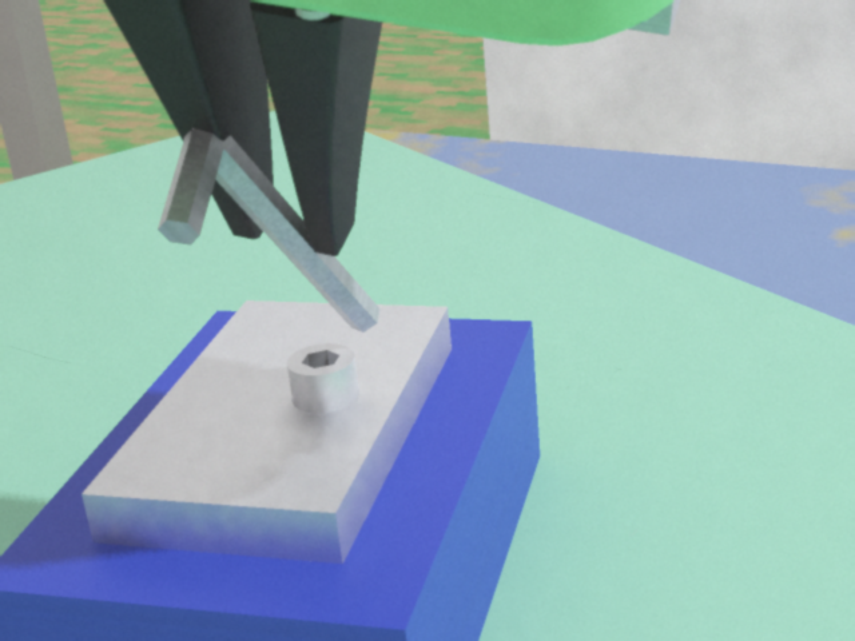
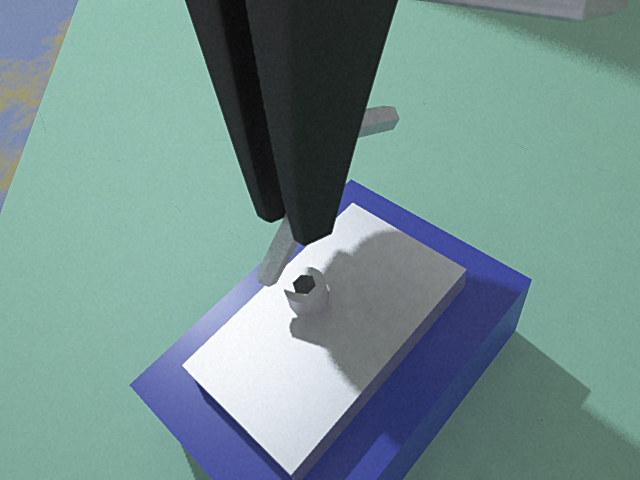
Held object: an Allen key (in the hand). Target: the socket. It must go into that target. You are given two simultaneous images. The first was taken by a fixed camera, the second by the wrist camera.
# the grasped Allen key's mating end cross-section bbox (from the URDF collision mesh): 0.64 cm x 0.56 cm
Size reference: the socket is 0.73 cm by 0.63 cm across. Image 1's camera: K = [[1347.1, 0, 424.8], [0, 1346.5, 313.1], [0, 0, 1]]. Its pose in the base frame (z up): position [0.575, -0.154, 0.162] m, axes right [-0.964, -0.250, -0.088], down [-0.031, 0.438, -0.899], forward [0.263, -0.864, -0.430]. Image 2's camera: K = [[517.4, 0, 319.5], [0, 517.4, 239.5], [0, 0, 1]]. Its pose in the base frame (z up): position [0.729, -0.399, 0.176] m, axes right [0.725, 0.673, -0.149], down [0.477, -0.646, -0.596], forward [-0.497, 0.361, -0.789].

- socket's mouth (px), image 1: [320, 359]
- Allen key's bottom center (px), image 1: [366, 319]
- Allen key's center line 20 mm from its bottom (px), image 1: [311, 257]
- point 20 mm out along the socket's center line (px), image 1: [306, 257]
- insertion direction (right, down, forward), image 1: [0.09, 0.90, 0.43]
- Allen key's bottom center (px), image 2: [265, 279]
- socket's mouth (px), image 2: [304, 284]
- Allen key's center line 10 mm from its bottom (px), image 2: [278, 255]
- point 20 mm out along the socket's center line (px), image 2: [290, 243]
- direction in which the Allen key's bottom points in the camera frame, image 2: [-0.40, 0.69, 0.60]
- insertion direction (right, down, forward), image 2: [0.15, 0.60, 0.79]
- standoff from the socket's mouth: 5 mm
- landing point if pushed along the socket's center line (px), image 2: [269, 288]
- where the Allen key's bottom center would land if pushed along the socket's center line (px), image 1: [369, 342]
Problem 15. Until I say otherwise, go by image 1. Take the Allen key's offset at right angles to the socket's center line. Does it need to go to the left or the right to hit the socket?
left
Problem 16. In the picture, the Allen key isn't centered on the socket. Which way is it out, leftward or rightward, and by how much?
Rightward, 9 mm
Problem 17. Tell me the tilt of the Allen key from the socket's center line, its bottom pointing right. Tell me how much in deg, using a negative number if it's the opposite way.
+25
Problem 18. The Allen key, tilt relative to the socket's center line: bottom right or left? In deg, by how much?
25 deg right
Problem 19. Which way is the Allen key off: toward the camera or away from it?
Away from the camera, 4 mm.
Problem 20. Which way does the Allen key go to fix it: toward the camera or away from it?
Toward the camera, 4 mm.
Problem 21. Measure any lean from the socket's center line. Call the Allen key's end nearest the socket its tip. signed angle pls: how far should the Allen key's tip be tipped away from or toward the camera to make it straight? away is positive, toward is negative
-24°
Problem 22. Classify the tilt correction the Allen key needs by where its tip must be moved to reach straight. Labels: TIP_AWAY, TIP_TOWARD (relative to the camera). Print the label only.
TIP_TOWARD
